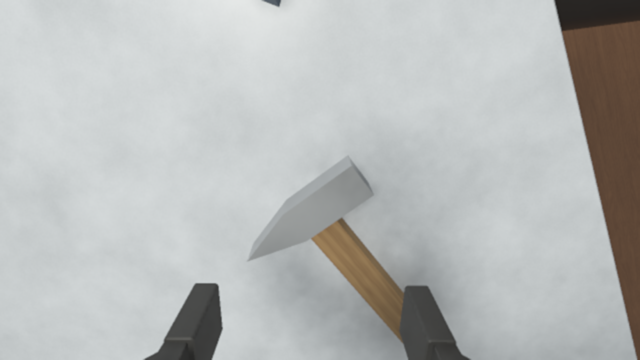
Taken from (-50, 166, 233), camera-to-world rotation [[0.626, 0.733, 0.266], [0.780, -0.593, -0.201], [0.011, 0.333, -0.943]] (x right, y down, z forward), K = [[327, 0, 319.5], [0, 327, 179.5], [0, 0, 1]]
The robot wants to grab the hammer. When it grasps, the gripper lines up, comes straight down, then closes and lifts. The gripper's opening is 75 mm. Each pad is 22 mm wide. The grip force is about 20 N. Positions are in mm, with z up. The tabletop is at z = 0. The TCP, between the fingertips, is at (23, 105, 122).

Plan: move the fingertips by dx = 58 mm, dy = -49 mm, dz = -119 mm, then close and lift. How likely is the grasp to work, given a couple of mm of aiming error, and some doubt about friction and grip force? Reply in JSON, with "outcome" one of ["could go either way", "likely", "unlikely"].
{"outcome": "unlikely"}
